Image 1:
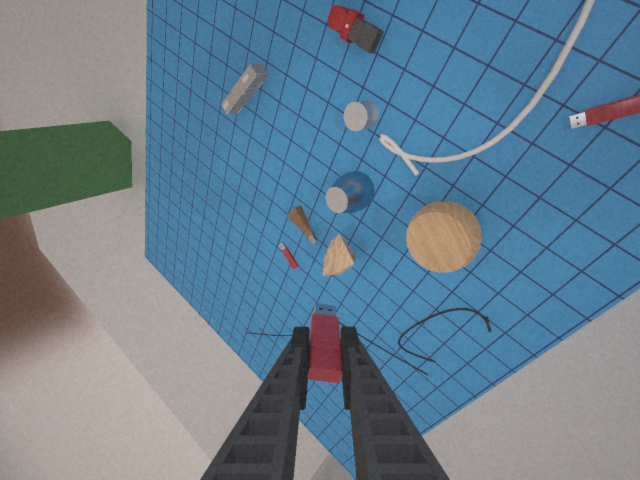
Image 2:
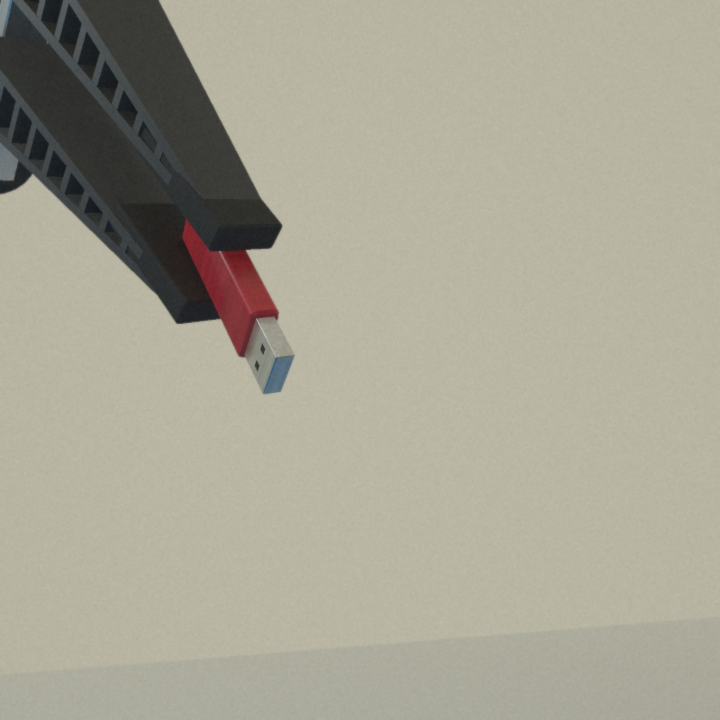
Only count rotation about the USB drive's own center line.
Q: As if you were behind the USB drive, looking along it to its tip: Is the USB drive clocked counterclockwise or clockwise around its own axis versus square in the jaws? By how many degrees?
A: Clockwise, 10°

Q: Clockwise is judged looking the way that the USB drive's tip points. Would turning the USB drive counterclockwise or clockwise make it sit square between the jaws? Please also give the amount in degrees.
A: Counterclockwise, 10°

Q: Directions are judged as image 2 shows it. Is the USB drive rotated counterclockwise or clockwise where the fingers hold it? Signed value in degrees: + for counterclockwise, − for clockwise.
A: +10

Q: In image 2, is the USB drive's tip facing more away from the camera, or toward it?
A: Toward

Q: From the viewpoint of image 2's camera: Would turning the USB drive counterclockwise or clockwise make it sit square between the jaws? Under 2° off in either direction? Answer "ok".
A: Clockwise
